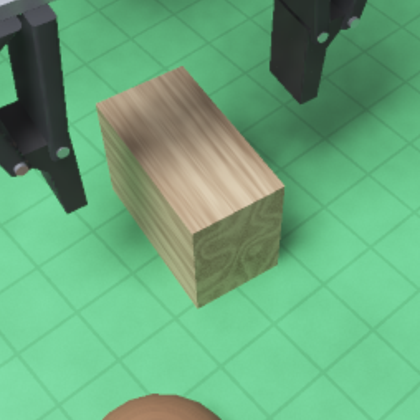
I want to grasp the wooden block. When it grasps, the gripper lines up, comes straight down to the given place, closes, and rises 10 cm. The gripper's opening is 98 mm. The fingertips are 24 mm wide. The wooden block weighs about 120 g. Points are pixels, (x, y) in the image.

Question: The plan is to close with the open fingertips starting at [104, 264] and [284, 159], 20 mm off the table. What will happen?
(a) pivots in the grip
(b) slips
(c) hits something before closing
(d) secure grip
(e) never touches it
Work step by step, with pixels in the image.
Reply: Way in: clear.
The fingers overlap it by 39 mm from their tips.
Width at the pads: 44 mm
Once gripped, the pads press on it head-on.
Weight: about 120 g
Center of mass: [190, 187], 6 mm horizontally from the middle of where it's gripped
The pads can hold that.
Answer: d
